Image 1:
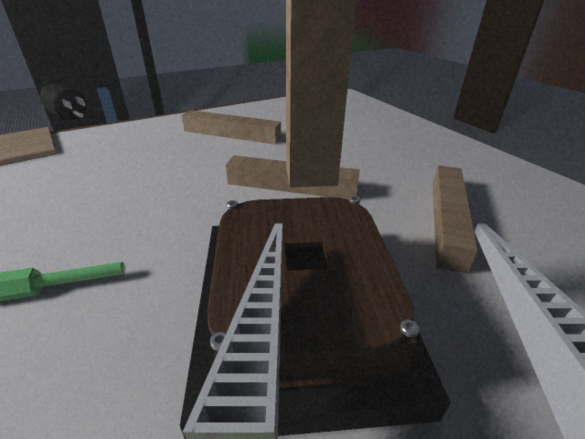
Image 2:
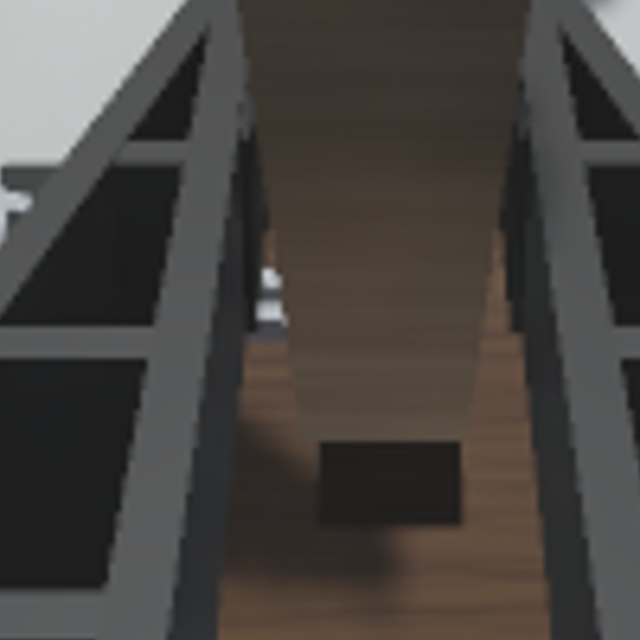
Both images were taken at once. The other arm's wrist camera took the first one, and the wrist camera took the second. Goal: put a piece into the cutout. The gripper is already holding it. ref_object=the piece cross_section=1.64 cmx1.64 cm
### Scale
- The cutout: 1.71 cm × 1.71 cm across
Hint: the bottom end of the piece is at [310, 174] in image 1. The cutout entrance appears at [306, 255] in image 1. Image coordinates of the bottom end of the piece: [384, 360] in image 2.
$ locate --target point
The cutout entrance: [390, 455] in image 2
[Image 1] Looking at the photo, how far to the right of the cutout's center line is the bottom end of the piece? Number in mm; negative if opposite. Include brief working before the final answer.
Tip at [310, 174], cutout at [306, 255]
Gap along the axis ≈ 38.6 mm
Pushed straight in, it lands at [306, 256]
Its miss has a component of 0.9 px to the right
Scale that way ≈ 2.39 px/mm
Offset = 0.9 / 2.39 = 0.4 mm
So: 0.4
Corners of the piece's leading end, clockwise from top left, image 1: [285, 165], [329, 163], [337, 185], [289, 187]
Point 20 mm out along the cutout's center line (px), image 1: [307, 216]
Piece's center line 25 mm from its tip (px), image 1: [314, 104]
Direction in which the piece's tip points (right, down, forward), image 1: [-0.01, 0.81, 0.58]
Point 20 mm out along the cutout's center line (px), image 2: [390, 409]
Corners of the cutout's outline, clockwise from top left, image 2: [319, 385], [461, 386], [463, 527], [316, 527]
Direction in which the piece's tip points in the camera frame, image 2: [0.00, 0.41, 0.91]
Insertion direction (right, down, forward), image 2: [0.00, 0.41, 0.91]
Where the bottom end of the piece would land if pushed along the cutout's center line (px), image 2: [384, 457]
